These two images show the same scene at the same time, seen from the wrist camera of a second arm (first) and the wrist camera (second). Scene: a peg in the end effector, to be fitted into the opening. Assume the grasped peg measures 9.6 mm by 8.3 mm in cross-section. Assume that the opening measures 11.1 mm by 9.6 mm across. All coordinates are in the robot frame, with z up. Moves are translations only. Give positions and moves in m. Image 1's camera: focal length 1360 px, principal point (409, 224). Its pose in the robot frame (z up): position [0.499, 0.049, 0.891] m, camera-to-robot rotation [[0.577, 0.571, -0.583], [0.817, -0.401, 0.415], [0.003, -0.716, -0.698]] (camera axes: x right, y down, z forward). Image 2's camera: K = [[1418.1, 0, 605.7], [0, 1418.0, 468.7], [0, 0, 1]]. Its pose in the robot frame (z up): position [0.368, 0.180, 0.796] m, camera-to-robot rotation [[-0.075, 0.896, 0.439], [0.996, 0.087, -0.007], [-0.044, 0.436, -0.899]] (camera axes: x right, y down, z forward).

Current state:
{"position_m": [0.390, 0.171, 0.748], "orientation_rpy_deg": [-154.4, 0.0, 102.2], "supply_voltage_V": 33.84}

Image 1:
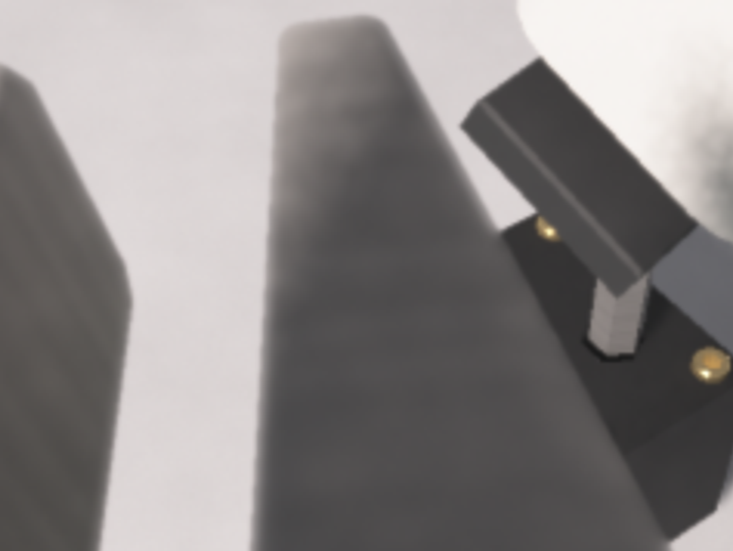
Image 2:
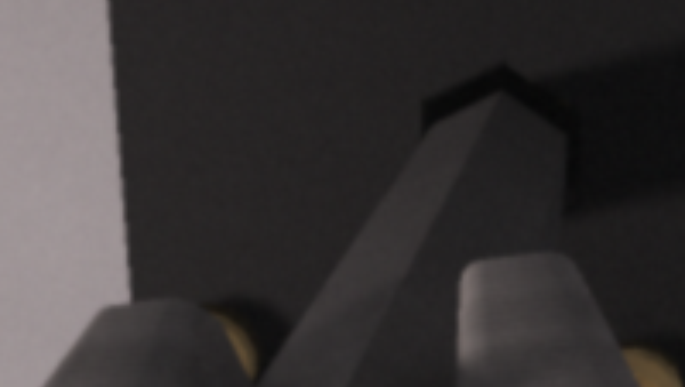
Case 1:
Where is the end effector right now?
[0.390, 0.171, 0.748]

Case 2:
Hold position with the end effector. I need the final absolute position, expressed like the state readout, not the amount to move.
[0.390, 0.171, 0.748]

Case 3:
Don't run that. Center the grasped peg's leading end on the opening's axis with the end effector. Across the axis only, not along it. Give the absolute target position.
[0.390, 0.171, 0.748]
